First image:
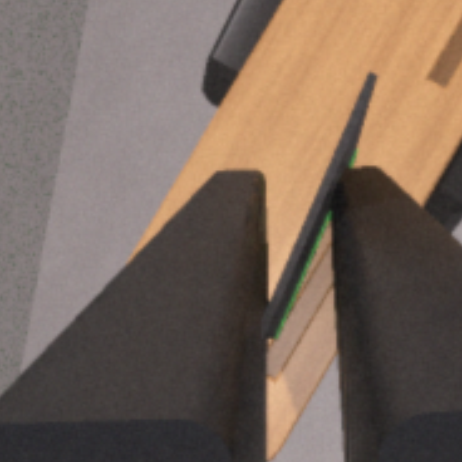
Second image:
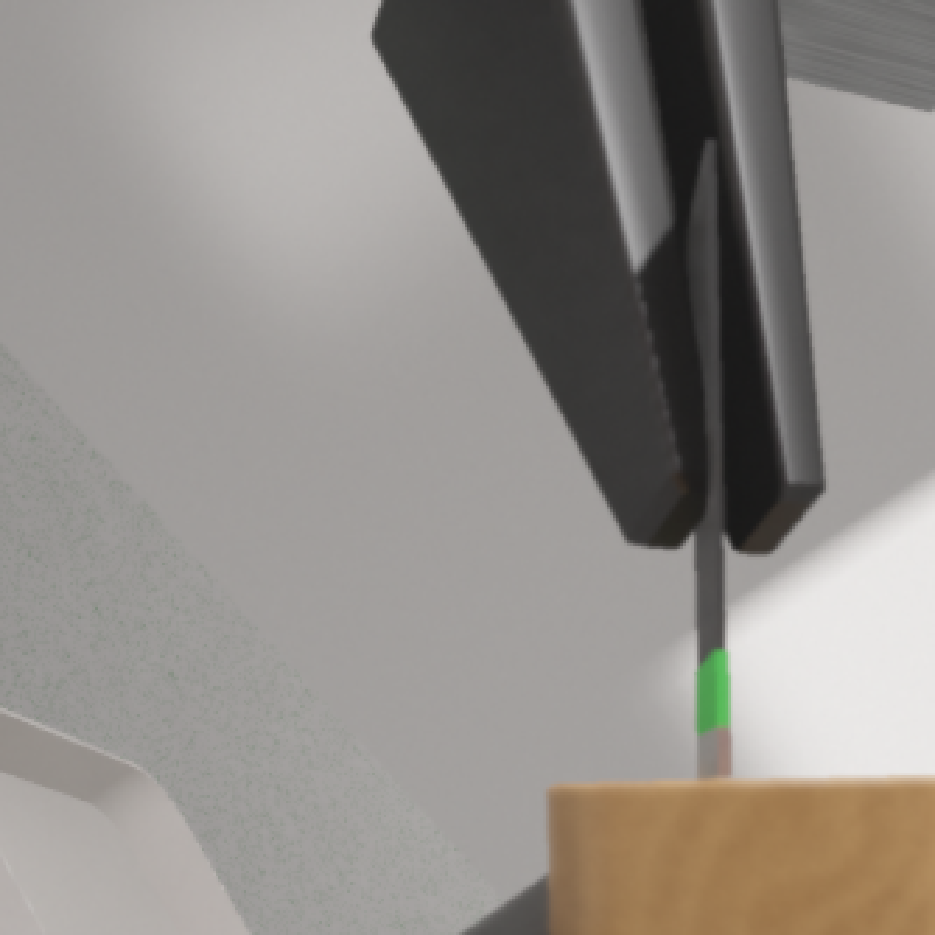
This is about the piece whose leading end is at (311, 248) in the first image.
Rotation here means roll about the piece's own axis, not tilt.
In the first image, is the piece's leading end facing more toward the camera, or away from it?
away

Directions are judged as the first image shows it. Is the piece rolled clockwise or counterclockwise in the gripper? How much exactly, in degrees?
clockwise, 25°

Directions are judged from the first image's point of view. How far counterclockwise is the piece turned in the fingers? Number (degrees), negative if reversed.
-25
